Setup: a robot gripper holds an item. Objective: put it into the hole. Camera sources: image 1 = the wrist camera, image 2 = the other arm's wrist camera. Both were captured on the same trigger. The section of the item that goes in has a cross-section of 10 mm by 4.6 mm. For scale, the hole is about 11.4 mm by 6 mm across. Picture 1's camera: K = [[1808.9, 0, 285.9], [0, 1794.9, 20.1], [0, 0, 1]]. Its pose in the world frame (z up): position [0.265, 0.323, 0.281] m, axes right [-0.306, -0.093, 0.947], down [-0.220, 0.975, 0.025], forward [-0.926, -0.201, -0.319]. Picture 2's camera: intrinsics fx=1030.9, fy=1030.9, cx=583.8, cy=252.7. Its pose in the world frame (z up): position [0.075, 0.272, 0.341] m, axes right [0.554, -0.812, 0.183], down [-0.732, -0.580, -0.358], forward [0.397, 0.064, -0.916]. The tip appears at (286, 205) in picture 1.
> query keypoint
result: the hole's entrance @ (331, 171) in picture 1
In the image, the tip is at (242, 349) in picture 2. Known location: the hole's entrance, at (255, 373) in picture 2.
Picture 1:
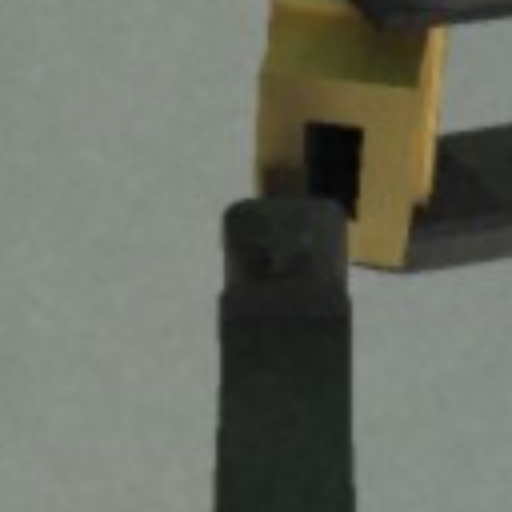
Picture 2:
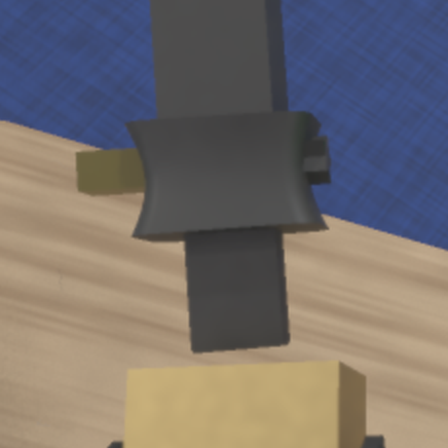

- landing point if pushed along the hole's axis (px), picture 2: (241, 377)
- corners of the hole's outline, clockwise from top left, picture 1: (305, 119), (364, 126), (357, 222), (299, 214)
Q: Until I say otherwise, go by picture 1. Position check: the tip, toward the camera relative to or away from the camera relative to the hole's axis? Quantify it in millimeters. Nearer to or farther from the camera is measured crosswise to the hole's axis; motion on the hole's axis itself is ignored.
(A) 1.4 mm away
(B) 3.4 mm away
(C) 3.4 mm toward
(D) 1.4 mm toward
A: B
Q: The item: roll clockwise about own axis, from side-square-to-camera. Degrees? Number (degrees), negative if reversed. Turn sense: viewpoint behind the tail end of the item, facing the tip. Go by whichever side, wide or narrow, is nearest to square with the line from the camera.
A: -1
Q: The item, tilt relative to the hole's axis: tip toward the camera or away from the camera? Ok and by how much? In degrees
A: toward, 1 degree
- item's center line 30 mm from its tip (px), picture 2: (224, 88)
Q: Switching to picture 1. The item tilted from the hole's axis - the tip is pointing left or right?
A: left
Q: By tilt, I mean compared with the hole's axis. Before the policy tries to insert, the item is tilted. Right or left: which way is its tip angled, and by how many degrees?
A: Left, 10 degrees
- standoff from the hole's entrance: 3.2 mm
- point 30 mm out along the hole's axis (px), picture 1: (283, 345)
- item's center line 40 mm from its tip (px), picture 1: (286, 486)
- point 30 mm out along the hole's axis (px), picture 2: (262, 112)
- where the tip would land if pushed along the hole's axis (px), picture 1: (291, 189)
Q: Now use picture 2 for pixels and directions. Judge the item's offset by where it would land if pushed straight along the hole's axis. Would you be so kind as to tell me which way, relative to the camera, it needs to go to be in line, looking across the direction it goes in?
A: Toward the camera
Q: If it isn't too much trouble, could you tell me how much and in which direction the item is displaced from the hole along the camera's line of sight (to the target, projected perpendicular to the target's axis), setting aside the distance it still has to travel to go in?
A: 4.6 mm away from the camera
